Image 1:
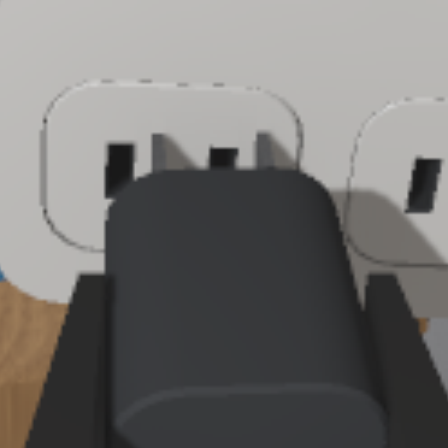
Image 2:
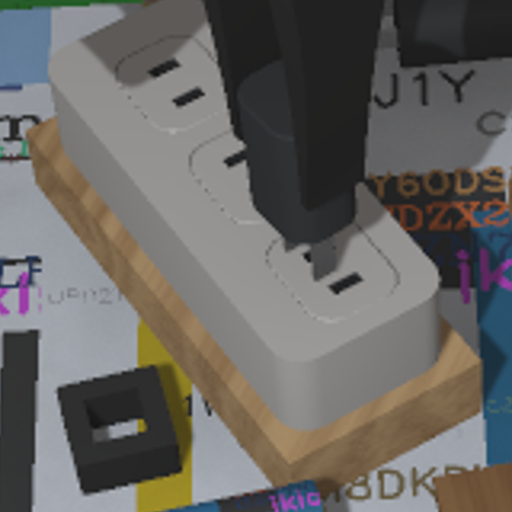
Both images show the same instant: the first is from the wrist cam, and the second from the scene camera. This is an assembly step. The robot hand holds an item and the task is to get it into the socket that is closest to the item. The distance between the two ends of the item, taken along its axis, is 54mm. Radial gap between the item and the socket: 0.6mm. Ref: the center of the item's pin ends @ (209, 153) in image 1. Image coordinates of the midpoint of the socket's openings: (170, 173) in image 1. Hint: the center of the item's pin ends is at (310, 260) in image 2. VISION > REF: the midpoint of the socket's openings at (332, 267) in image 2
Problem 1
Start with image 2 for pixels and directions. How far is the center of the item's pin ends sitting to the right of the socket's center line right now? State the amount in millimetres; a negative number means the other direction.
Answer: -5
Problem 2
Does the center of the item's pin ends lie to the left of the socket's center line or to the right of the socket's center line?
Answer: left
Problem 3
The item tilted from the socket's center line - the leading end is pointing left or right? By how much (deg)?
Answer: right, 1°
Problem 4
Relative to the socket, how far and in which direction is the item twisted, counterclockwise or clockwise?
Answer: It's twisted 3° counterclockwise.
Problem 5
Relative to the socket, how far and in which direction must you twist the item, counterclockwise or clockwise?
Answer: Twist it 3° clockwise.
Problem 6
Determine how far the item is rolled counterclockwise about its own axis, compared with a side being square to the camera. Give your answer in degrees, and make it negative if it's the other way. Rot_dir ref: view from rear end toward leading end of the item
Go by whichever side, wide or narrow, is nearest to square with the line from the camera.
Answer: 30
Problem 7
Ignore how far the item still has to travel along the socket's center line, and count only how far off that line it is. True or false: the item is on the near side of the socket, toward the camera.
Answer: False
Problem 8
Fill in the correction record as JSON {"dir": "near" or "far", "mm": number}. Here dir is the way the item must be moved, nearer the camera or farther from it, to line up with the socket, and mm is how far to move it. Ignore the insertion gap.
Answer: {"dir": "near", "mm": 2}
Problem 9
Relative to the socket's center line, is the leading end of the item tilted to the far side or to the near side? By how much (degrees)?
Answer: near side, 2°
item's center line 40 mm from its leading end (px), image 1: (236, 369)
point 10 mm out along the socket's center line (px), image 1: (170, 219)
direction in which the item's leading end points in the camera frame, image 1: [-0.04, -0.57, 0.82]
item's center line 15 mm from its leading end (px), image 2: (305, 217)
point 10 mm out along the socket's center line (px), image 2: (330, 239)
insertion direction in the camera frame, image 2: [0.05, 0.49, 0.87]
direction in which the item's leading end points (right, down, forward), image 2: [0.07, 0.52, 0.85]
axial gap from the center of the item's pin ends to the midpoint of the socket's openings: 0 mm
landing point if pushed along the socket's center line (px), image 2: (310, 261)
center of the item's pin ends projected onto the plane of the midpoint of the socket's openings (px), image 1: (209, 151)
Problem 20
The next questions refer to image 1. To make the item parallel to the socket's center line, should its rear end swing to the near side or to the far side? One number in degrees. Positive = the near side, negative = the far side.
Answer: 0
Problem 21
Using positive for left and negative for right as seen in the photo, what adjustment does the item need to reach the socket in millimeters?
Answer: +5 mm
